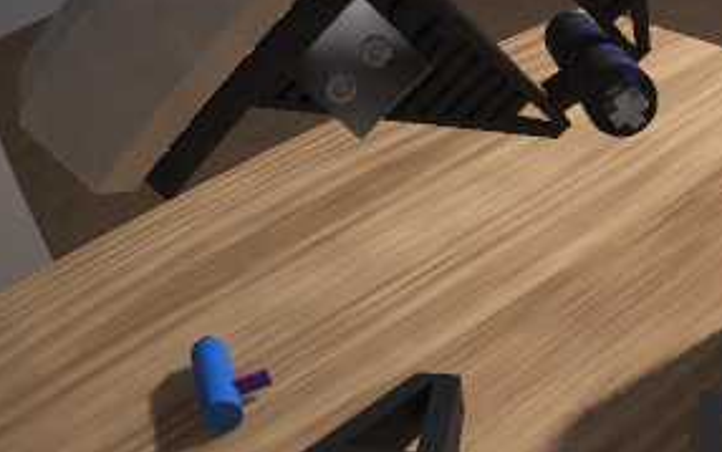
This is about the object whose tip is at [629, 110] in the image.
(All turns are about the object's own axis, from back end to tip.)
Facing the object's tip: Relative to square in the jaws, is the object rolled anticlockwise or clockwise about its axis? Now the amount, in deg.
9 degrees clockwise
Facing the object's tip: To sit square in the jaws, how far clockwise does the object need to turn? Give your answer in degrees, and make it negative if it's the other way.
-9
